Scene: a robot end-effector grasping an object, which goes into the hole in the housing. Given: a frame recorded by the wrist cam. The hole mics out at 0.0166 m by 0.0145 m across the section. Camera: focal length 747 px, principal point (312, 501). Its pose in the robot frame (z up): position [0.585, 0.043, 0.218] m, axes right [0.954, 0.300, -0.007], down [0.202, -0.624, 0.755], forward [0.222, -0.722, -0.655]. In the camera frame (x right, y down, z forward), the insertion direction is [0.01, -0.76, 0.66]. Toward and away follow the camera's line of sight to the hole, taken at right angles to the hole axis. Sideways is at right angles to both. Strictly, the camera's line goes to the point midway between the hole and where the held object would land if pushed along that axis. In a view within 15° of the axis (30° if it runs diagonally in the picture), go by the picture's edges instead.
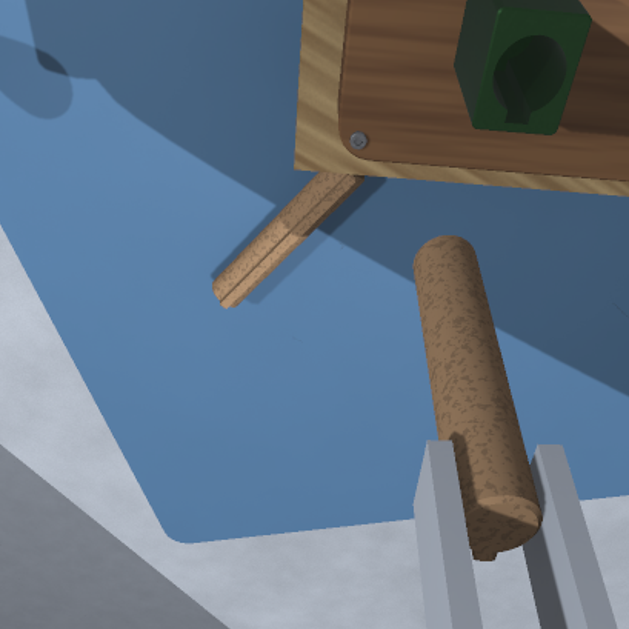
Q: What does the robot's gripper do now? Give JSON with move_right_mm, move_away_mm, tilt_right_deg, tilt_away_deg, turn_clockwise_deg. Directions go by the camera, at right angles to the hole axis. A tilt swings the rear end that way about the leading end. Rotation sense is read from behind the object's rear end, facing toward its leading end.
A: {"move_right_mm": 26.2, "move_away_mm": -16.7, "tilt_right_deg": 0, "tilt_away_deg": 0, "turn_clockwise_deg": 2}
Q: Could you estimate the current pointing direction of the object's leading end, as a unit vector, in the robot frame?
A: [0.00, 0.00, -1.00]
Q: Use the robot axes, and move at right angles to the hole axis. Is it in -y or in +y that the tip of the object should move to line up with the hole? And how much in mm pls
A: +y, 30.1 mm
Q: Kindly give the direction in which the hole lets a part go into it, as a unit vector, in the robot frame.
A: [0.00, 0.00, -1.00]
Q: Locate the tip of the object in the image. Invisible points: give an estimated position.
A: (444, 262)
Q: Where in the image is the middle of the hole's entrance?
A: (529, 75)
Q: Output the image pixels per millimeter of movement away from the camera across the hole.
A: 5.0
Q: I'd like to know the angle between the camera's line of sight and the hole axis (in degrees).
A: 24°
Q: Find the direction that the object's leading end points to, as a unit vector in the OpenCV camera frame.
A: [0.01, -0.76, 0.66]
